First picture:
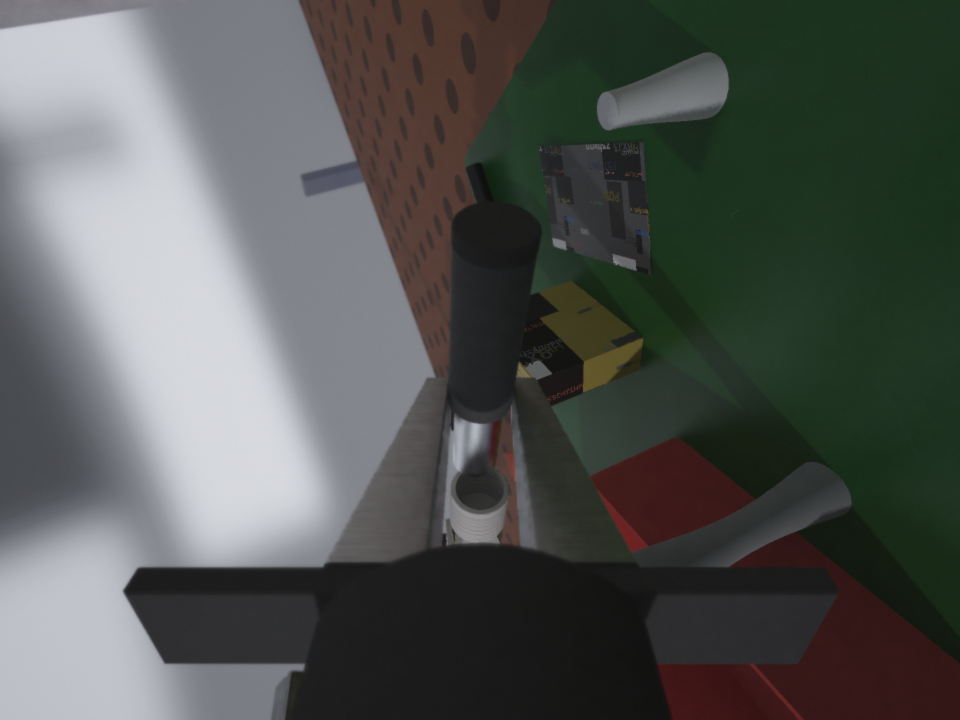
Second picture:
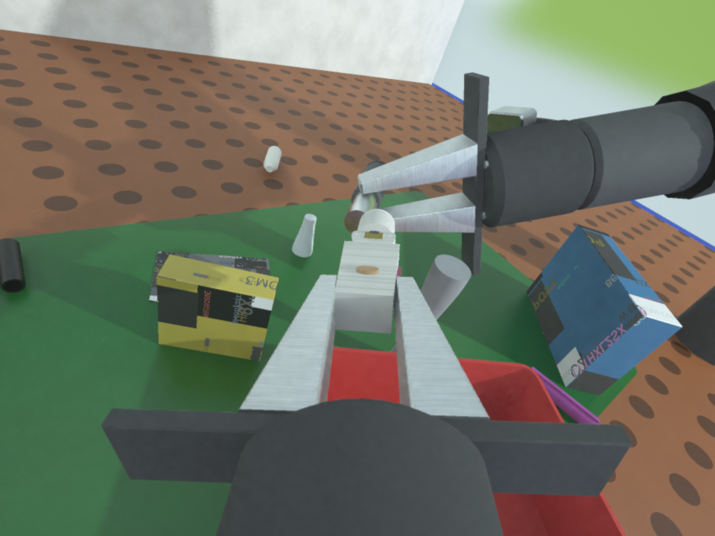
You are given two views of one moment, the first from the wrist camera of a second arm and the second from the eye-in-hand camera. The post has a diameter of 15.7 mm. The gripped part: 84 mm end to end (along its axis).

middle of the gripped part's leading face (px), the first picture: (479, 487)
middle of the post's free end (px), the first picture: (474, 458)
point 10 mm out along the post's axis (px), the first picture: (473, 472)
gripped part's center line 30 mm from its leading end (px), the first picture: (476, 529)
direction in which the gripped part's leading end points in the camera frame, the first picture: [0.05, -0.70, -0.71]
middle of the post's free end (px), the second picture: (357, 222)
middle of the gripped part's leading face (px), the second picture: (377, 225)
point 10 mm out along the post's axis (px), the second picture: (354, 229)
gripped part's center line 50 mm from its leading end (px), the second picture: (370, 269)
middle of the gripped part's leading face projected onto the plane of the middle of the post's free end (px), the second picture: (377, 224)
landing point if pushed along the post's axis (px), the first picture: (480, 487)
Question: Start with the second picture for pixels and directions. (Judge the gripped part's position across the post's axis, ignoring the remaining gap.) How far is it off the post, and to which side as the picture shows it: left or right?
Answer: 11 mm to the right
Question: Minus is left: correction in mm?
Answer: -11 mm
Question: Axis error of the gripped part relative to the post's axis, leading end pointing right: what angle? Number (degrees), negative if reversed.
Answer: -3.2
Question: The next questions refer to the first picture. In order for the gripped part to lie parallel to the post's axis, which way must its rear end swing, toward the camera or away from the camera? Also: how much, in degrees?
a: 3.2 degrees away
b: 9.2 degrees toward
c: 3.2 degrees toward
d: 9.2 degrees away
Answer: a
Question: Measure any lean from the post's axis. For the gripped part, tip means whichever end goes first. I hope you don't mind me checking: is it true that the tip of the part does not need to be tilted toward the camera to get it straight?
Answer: No
